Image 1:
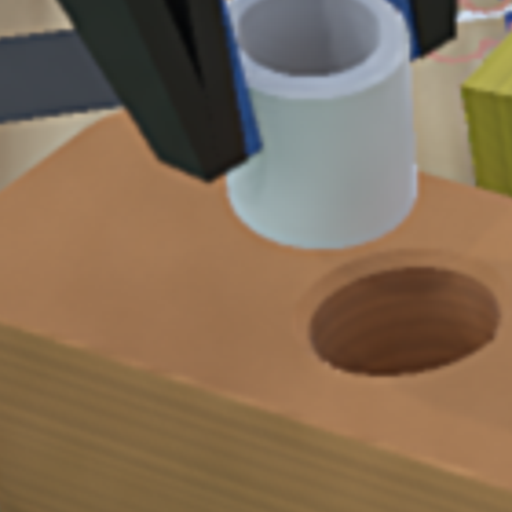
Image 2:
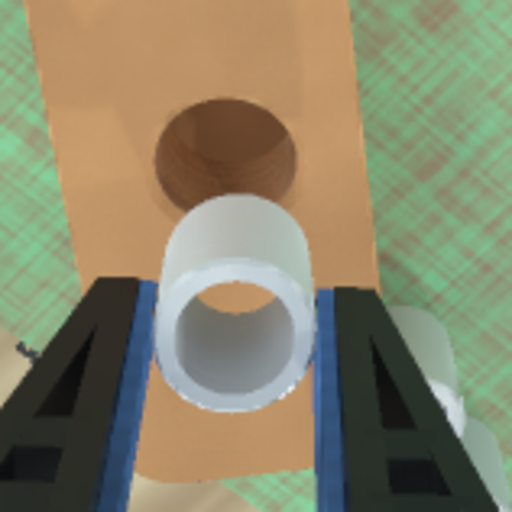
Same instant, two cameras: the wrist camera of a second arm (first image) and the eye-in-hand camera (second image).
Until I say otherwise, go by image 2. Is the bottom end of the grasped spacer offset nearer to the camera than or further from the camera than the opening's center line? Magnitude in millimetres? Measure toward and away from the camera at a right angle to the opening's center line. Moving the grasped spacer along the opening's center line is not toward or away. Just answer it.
further, 4.2 mm
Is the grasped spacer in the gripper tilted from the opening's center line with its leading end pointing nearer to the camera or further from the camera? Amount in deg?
further, 10 degrees
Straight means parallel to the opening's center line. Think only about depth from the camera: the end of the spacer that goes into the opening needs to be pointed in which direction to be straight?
Toward the camera
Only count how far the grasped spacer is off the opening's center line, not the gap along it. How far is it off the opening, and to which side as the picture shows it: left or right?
2.1 mm to the right
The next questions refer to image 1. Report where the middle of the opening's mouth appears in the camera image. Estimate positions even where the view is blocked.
[402, 310]
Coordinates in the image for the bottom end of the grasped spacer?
[323, 187]
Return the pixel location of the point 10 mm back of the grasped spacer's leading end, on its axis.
[313, 83]
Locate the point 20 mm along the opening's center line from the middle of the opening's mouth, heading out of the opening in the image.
[359, 92]
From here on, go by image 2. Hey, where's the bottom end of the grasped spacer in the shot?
[237, 263]
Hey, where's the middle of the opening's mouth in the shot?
[225, 167]
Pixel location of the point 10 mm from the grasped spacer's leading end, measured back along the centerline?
[235, 312]
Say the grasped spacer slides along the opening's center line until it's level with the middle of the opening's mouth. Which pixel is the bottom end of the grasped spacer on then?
[241, 202]
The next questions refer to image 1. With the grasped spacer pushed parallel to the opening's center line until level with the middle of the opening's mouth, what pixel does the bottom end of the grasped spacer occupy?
[348, 304]
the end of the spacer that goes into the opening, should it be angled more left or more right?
right
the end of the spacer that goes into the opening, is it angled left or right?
left
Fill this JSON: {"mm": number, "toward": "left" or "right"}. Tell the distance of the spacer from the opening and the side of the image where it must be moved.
{"mm": 4.2, "toward": "right"}
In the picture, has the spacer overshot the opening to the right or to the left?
It has overshot to the left.
